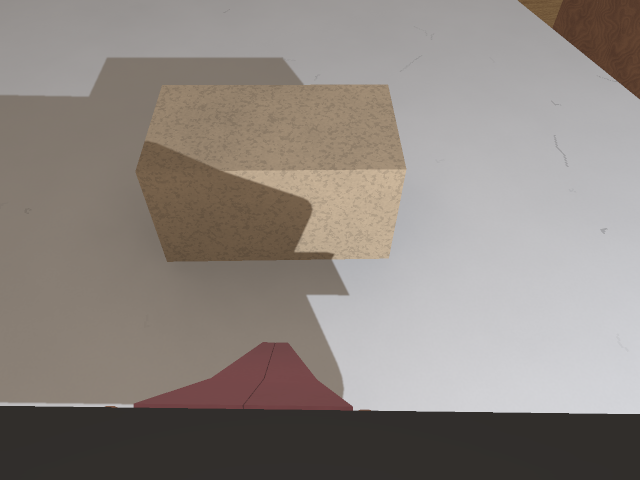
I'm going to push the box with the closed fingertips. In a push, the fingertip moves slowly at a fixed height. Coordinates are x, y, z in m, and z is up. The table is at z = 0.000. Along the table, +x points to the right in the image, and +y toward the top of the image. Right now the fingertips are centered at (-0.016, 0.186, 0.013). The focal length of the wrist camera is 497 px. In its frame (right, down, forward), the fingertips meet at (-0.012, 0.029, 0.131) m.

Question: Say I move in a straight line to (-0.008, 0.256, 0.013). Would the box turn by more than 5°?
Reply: Yes

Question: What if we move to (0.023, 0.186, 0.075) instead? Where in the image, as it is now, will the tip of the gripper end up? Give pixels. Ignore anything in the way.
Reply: (487, 178)

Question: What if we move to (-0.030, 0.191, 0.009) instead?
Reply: (228, 340)
